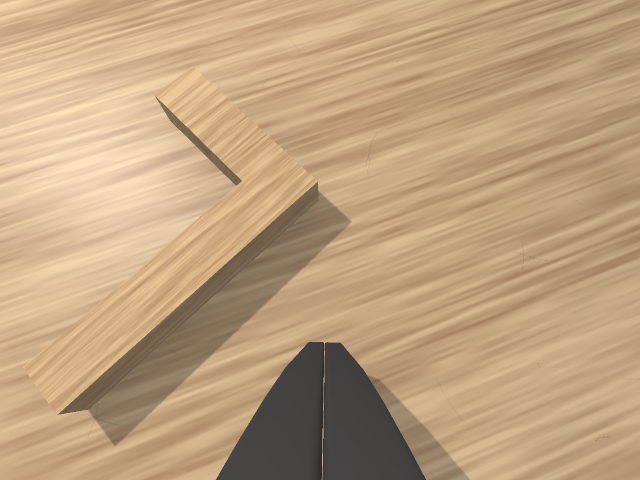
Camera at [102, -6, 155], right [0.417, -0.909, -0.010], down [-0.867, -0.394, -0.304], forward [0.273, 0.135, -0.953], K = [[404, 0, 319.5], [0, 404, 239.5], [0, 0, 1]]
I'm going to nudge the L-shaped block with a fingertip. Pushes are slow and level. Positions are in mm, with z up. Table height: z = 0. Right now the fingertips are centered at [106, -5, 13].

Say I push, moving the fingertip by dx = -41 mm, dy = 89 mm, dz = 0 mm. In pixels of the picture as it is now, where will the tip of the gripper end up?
[38, 357]

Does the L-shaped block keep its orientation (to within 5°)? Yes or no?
No
